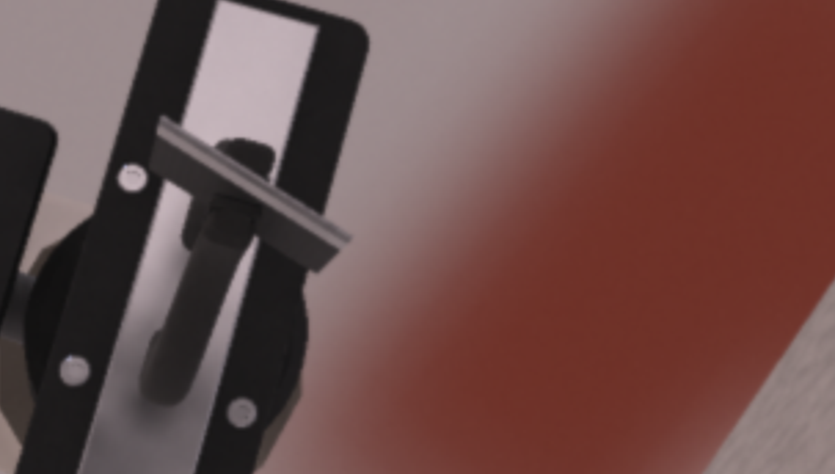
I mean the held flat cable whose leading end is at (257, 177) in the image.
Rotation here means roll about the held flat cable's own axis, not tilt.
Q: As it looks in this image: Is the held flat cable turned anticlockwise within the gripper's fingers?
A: no

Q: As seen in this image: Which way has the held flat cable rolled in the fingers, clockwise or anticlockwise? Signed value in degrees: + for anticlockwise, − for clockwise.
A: -17

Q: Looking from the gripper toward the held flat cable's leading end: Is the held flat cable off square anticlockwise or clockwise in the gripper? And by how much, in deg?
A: anticlockwise, 17 degrees

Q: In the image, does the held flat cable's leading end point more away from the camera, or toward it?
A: toward

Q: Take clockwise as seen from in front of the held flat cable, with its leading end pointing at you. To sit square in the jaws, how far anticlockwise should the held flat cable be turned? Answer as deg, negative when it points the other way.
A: 17
